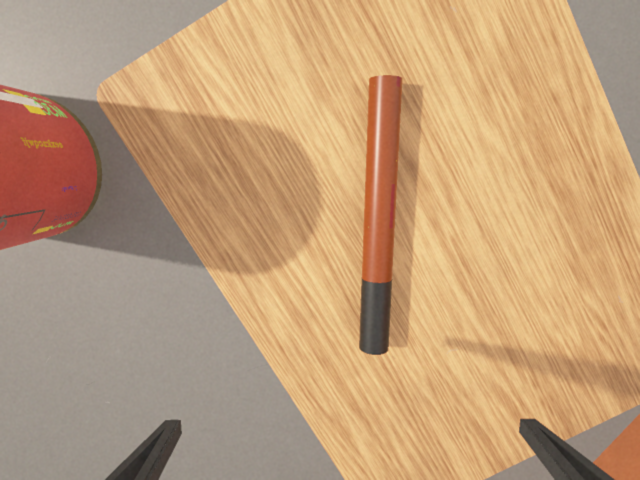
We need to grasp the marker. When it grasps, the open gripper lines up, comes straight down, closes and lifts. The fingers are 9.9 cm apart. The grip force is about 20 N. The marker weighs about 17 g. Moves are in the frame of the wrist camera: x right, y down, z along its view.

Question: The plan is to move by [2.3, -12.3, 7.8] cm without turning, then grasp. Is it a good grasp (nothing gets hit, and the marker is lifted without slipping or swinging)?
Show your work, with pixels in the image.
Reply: Open fingertips: [284, 100] and [485, 101]
Their height above the table: 0.6 cm
Way in: clear.
The fingers overlap it by 1.0 cm from their tips.
Width at the pads: 1.5 cm
Once gripped, the pads press on it head-on.
Weight: about 17 g
Center of mass: [379, 223], 6.0 cm horizontally from the middle of where it's gripped
The pads can hold that.
Answer: Yes

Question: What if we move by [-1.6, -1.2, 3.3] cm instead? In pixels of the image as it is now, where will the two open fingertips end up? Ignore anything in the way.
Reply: [170, 352] and [433, 352]

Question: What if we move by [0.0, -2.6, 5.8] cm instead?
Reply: [228, 304] and [451, 304]

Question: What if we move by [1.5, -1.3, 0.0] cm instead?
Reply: [233, 381] and [570, 380]
